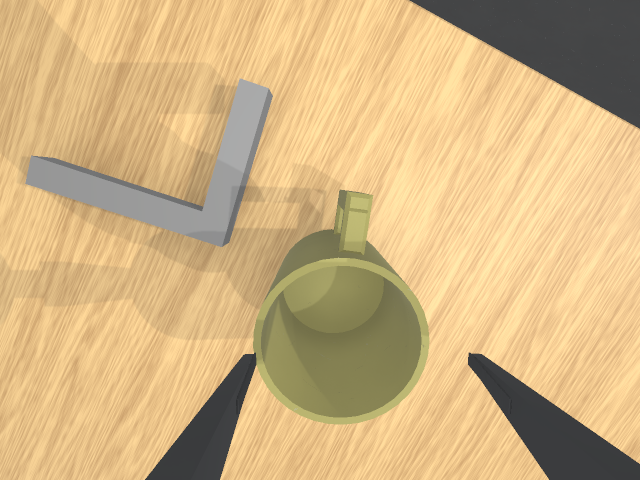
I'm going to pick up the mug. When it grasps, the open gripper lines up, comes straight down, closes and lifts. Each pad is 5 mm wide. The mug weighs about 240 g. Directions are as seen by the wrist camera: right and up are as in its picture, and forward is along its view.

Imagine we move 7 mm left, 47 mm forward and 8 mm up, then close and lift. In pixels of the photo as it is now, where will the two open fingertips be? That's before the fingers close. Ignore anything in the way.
(257, 314) and (417, 314)

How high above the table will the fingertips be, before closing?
69 mm

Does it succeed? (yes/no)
yes
